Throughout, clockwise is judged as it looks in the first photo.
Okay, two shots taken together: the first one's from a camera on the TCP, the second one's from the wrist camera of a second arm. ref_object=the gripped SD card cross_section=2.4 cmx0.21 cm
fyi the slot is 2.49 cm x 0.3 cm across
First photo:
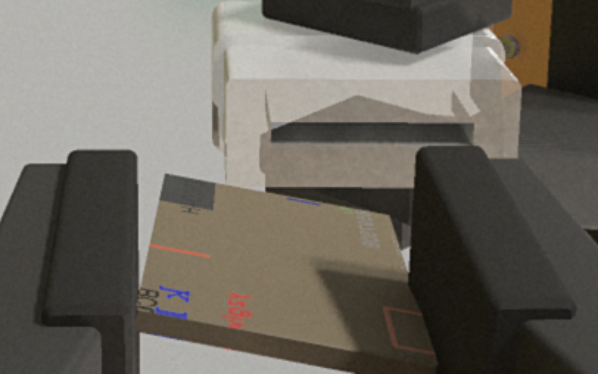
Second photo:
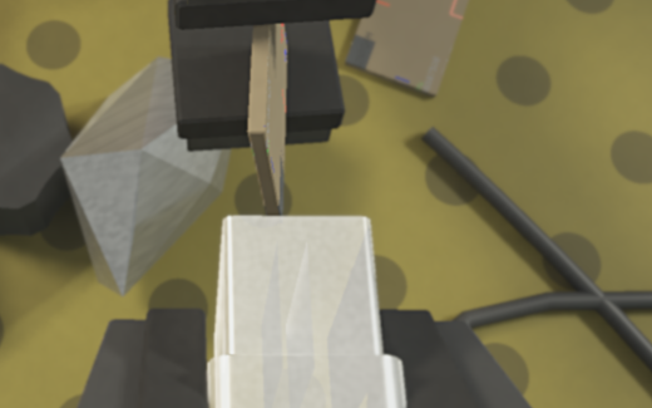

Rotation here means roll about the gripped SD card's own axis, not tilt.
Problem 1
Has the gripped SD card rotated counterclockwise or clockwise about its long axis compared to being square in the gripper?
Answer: Clockwise
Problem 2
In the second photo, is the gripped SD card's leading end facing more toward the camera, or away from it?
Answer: Toward
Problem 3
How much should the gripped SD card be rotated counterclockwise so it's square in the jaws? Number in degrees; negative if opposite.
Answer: 10
